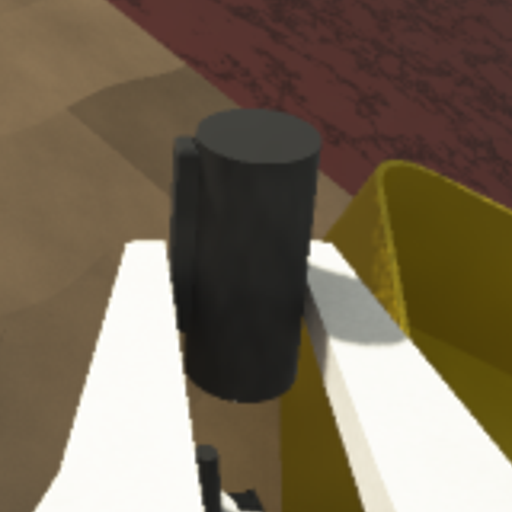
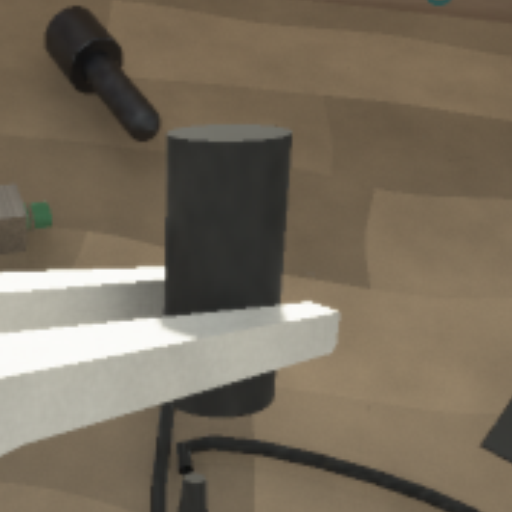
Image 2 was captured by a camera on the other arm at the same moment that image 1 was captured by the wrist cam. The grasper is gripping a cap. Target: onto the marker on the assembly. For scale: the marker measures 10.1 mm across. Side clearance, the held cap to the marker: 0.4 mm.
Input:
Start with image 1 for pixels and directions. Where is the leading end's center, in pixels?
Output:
(239, 367)

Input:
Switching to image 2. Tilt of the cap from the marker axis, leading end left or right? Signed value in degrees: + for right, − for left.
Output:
1

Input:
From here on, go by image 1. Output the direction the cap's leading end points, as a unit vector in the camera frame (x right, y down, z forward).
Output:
[-0.01, 0.92, 0.39]

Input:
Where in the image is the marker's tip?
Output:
(206, 452)

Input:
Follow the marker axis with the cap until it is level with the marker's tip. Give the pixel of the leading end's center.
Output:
(234, 451)

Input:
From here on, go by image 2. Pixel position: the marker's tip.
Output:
(194, 477)

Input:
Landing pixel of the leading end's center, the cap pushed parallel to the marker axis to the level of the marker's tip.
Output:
(211, 488)

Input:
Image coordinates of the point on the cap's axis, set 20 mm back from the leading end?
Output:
(224, 240)

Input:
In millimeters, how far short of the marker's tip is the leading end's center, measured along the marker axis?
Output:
12.9 mm

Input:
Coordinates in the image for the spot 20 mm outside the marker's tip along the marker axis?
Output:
(203, 336)

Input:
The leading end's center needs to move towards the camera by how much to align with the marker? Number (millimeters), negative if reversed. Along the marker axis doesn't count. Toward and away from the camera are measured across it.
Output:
-2.9

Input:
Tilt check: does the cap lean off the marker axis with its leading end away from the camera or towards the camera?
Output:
Away

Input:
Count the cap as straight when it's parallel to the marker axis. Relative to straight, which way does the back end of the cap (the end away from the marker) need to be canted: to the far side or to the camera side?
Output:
Far side

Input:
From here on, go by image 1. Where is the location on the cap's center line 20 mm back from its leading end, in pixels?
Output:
(250, 228)

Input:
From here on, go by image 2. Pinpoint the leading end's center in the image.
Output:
(217, 396)

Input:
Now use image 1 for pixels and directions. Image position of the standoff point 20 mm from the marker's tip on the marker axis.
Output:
(212, 319)
